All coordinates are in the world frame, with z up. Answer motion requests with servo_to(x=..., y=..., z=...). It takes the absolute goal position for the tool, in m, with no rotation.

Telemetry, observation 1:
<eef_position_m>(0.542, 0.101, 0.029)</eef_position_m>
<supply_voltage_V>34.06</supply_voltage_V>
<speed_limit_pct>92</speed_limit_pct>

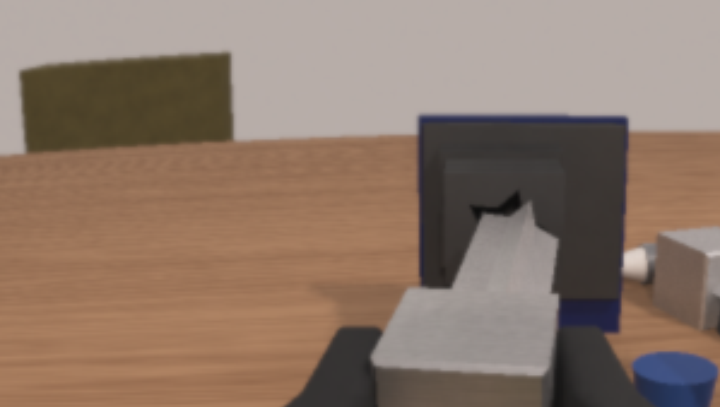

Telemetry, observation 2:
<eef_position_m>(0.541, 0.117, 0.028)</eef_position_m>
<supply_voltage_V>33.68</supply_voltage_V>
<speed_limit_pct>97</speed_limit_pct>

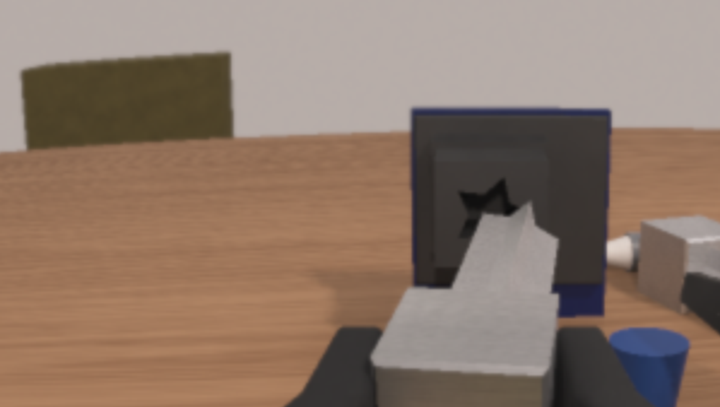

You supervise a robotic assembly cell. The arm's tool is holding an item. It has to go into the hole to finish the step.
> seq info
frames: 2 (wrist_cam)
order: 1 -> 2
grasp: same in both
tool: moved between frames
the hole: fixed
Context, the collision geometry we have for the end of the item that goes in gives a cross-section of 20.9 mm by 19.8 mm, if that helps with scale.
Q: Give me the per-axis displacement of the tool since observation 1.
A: (-0.001, 0.016, -0.001)
